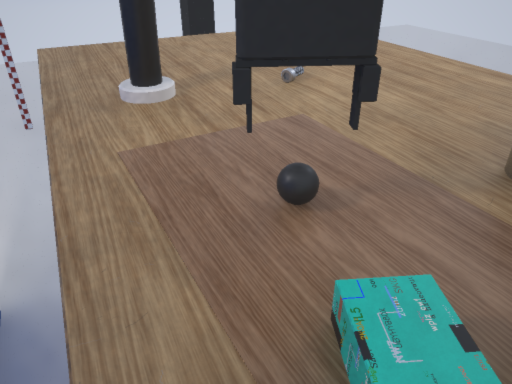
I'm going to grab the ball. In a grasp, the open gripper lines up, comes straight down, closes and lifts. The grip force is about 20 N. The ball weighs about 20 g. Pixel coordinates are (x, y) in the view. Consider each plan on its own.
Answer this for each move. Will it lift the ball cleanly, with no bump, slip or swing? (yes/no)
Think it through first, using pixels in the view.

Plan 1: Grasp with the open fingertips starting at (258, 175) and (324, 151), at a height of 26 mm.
Way in: clear.
Between the pads: nothing. They close 1 mm to the side of it.
Answer: no

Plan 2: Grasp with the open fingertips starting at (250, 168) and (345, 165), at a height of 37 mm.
Way in: clear.
The fingers overlap it by 3 mm from their tips.
They meet a corner or a slope.
That's too steep for friction to hold.
Answer: no

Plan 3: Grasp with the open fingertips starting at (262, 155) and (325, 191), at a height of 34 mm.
Way in: clear.
The fingers overlap it by 6 mm from their tips.
They meet a corner or a slope.
That's too steep for friction to hold.
Answer: no

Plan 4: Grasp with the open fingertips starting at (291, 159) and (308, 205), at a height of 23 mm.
Way in: clear.
The fingers overlap it by 17 mm from their tips.
Width at the pads: 38 mm
Once gripped, the pads press on it about 10° from head-on.
Weight: about 20 g
Center of mass: (297, 183), 1 mm horizontally from the middle of where it's gripped
The pads can hold that.
Answer: yes

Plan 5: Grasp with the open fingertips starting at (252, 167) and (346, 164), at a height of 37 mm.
Way in: clear.
The fingers overlap it by 3 mm from their tips.
They meet a corner or a slope.
That's too steep for friction to hold.
Answer: no

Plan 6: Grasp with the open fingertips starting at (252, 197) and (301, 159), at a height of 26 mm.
Way in: clear.
The fingers overlap it by 12 mm from their tips.
They meet a corner or a slope.
That's too steep for friction to hold.
Answer: no
